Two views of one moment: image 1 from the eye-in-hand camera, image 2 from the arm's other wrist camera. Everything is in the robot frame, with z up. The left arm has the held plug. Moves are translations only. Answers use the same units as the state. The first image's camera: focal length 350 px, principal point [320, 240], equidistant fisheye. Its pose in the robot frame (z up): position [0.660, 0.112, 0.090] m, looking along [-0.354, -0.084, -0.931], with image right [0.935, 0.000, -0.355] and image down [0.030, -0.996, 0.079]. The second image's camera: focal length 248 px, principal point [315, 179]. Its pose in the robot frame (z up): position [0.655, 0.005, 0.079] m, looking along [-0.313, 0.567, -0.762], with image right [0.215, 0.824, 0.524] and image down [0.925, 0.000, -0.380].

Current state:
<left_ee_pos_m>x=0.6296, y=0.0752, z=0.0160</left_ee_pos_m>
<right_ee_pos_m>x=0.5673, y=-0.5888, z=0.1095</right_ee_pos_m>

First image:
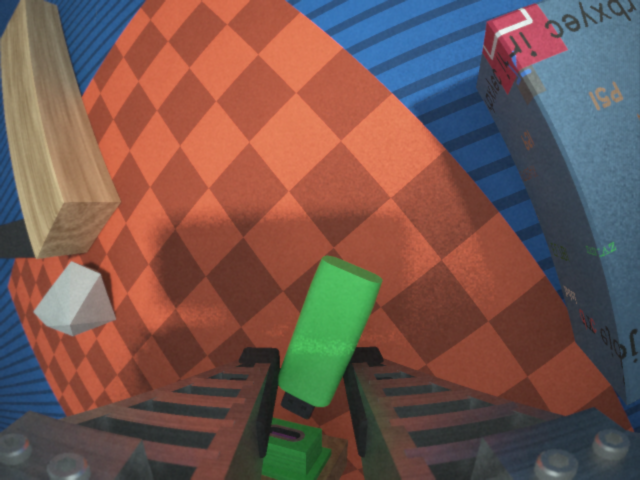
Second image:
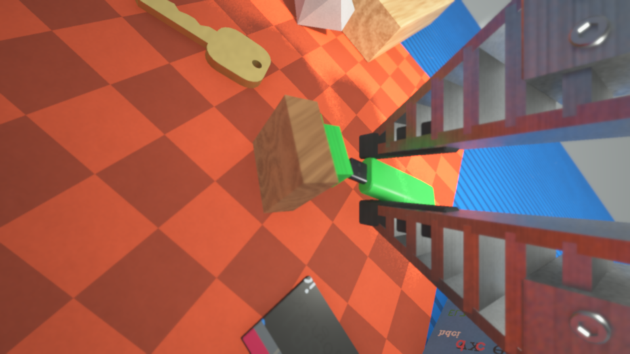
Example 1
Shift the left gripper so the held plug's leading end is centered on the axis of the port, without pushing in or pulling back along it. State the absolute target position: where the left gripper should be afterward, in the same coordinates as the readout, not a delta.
x=0.6270, y=0.0752, z=0.0178

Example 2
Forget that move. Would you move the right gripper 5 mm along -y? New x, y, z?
x=0.5673, y=-0.5938, z=0.1095
